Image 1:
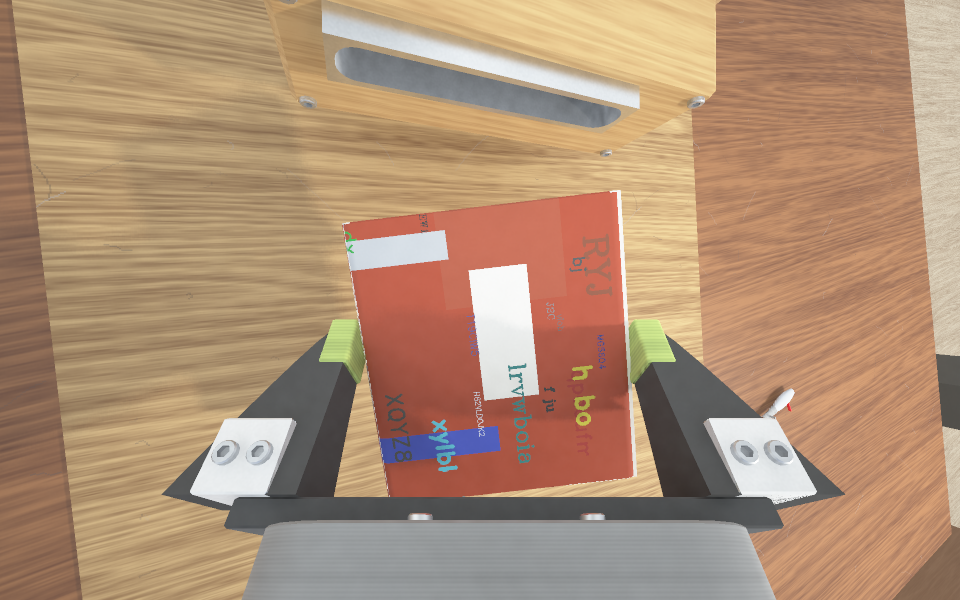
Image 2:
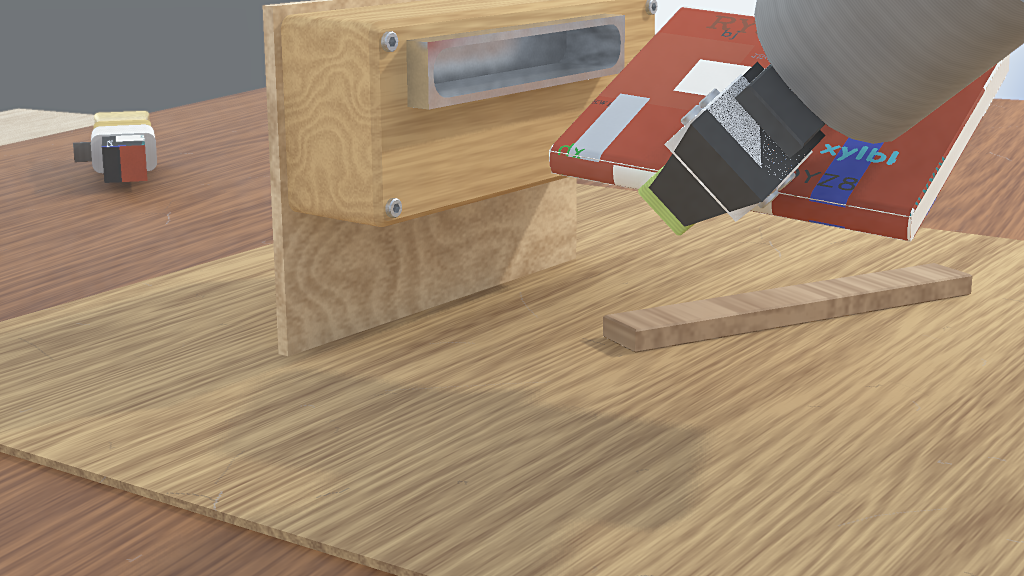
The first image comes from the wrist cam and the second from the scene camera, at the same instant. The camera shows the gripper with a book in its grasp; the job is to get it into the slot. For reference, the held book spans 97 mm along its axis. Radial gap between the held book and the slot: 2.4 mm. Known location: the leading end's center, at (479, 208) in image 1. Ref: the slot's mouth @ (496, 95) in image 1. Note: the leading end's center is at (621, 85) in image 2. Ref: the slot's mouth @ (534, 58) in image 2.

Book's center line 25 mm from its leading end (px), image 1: (488, 285)
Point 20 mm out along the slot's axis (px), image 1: (497, 160)
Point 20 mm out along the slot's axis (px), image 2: (589, 63)
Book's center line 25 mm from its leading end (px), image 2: (702, 98)
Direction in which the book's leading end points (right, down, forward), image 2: [-0.87, -0.20, 0.46]
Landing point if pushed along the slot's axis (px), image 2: (524, 75)
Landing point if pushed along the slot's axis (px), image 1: (477, 100)
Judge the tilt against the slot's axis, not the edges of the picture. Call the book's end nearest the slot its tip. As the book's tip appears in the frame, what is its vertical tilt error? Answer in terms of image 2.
Tip tilted up
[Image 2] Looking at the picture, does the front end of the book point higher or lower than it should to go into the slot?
higher
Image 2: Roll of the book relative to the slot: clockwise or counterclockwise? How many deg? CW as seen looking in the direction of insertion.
21° counterclockwise
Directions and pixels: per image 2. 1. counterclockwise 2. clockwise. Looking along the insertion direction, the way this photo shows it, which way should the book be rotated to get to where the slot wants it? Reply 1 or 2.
2
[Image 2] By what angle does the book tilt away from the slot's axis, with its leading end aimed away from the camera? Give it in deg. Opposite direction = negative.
-8
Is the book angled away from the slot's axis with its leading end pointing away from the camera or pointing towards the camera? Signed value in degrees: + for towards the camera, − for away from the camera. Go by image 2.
8
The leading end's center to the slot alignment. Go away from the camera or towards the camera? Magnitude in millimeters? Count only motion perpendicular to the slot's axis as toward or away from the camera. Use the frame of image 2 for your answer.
4 mm away
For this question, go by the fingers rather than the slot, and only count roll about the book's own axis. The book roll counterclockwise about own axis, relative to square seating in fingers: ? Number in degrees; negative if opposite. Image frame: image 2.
0
